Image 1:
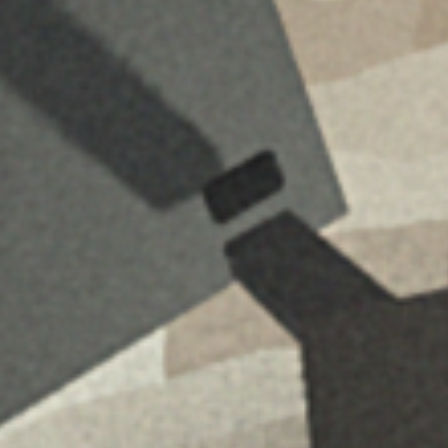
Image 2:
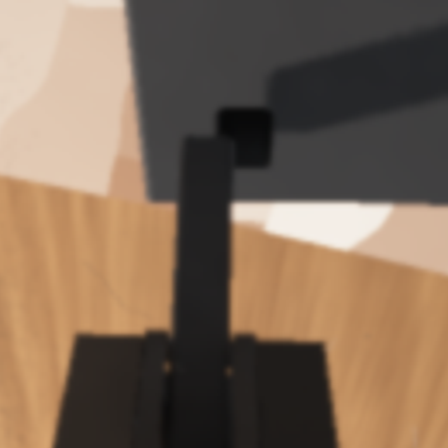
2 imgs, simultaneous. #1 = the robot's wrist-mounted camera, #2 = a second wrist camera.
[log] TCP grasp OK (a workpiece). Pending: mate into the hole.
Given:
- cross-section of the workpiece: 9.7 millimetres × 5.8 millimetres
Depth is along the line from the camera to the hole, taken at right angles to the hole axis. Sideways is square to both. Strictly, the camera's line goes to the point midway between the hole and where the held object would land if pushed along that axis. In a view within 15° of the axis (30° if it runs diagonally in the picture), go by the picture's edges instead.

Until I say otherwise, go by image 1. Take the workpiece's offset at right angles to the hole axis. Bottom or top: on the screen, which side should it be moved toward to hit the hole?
top
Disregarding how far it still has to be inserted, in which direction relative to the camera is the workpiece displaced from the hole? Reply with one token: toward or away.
away
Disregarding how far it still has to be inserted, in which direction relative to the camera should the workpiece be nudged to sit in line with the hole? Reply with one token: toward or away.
toward
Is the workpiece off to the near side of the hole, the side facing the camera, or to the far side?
far
